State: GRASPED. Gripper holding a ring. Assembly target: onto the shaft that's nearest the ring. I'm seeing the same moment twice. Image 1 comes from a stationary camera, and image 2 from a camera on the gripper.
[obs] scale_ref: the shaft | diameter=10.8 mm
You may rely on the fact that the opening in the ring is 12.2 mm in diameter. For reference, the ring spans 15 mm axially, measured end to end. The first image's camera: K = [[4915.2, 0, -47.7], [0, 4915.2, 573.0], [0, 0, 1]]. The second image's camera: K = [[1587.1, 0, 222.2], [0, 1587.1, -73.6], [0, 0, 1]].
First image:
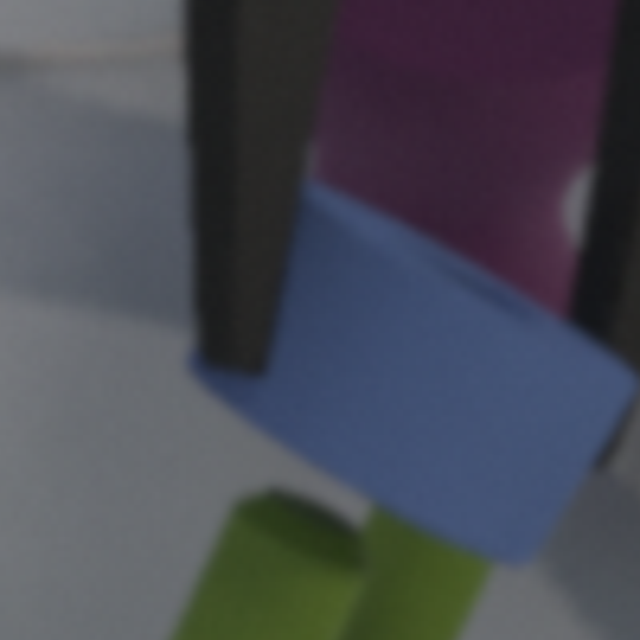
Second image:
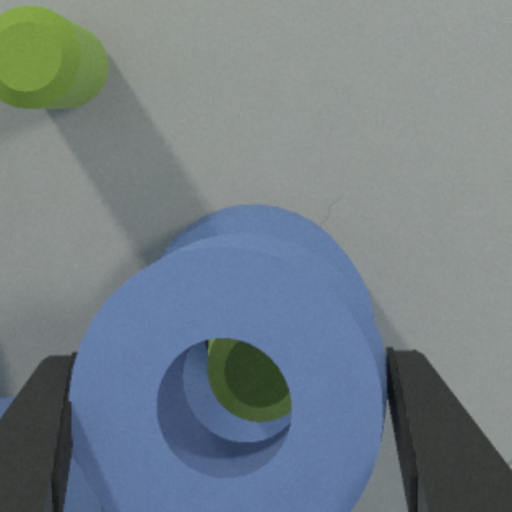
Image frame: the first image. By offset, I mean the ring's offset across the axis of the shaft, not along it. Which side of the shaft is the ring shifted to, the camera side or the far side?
The far side, 1.1 mm.
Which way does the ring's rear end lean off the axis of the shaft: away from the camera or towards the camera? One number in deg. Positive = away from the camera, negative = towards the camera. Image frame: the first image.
5
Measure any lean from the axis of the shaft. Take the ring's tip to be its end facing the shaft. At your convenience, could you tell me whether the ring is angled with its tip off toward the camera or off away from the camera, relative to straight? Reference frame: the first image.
Toward
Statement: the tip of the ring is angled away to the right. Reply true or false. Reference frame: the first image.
false
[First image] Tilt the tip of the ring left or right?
Right
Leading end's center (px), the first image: (356, 462)
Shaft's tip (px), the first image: (313, 511)
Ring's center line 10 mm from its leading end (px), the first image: (429, 340)
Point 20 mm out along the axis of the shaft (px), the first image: (433, 256)
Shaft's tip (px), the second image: (260, 370)
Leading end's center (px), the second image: (244, 378)
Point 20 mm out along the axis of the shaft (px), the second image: (264, 408)
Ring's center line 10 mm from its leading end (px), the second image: (231, 397)
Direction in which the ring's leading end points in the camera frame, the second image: [0.13, 0.11, 0.99]
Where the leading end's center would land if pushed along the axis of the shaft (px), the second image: (243, 371)
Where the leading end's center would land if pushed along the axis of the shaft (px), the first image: (330, 516)
